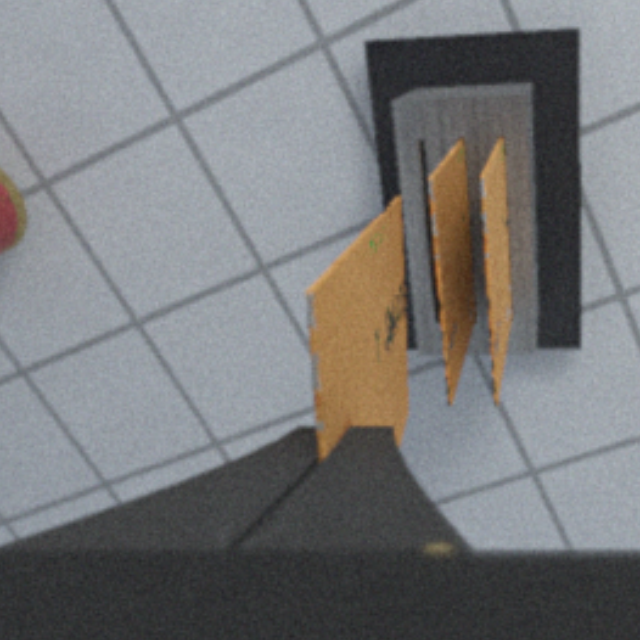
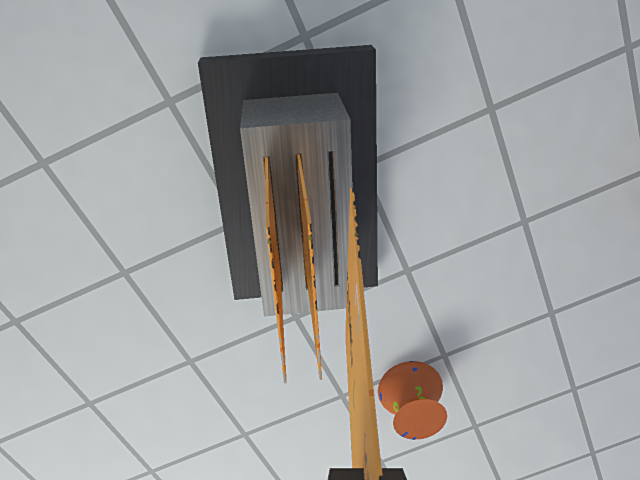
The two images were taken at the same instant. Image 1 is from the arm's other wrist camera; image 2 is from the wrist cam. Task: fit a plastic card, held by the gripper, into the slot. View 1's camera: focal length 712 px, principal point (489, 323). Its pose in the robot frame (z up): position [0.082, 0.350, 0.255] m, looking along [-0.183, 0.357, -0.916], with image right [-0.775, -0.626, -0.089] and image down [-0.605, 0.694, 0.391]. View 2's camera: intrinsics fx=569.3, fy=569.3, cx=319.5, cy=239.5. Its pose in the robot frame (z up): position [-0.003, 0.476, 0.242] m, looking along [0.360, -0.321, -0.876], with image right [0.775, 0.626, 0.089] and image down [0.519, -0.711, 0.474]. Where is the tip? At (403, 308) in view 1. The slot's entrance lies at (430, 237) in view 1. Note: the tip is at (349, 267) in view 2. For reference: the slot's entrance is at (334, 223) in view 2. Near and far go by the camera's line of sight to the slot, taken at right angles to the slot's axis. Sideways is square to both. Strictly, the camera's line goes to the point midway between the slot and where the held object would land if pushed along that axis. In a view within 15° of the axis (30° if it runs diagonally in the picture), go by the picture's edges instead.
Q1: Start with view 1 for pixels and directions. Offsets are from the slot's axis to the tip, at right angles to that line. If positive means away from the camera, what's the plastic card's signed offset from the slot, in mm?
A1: +5 mm

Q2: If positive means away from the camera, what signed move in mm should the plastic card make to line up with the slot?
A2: -5 mm

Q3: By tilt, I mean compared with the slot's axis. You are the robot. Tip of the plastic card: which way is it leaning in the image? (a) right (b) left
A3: b

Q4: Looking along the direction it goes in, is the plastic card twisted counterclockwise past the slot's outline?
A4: No.

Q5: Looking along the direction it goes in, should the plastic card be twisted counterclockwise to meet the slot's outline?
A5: Yes.

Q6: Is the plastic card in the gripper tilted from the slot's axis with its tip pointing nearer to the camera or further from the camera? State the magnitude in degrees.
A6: further, 7°

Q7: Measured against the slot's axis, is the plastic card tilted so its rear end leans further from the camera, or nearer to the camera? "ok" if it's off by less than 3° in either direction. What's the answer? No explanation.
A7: nearer

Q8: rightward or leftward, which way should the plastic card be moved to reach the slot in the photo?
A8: leftward
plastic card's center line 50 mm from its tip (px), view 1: (370, 389)
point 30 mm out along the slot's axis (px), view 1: (410, 270)
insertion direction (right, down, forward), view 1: [0.09, -0.39, 0.92]
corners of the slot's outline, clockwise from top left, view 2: (328, 154), (332, 154), (338, 283), (335, 284)
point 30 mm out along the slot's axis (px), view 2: (344, 265)
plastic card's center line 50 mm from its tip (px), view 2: (358, 402)
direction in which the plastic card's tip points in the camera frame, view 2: [0.00, -0.56, 0.83]
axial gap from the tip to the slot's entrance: 41 mm
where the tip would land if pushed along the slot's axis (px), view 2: (333, 208)
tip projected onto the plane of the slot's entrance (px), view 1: (431, 256)

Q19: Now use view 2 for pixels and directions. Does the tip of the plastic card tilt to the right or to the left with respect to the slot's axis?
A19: right

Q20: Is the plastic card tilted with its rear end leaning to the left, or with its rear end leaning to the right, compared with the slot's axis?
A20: left

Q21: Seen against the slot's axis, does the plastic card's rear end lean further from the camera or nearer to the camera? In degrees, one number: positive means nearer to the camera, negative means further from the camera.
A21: -4

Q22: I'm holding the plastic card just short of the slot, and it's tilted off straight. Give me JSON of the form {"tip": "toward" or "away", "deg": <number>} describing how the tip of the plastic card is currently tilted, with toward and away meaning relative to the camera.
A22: {"tip": "toward", "deg": 4}
